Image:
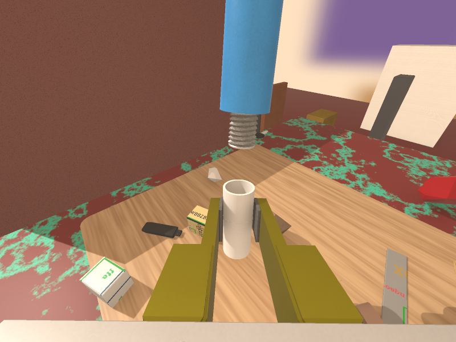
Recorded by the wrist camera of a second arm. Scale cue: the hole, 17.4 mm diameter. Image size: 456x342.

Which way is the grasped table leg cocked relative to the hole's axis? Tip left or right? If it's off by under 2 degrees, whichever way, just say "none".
left
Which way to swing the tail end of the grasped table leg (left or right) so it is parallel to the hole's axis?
left
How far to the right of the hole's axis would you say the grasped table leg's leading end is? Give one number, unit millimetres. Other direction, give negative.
+0.6
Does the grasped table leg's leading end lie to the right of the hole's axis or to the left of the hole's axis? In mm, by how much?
0.6 mm right
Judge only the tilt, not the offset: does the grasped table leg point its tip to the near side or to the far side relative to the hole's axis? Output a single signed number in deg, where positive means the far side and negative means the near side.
-1
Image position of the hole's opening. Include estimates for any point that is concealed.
[238, 186]
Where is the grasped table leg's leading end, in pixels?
[241, 145]
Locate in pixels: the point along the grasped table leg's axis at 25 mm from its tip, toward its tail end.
[245, 99]
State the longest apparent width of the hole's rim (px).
27
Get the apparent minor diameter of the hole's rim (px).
14
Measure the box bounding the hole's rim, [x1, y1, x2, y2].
[225, 180, 252, 194]
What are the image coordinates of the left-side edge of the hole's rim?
[225, 186]
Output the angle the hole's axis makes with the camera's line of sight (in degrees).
60
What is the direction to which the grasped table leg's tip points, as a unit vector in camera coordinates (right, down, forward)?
[-0.06, 0.91, 0.42]
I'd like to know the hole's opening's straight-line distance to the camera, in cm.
12.2 cm
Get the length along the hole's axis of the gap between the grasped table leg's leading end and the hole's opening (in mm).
26.7
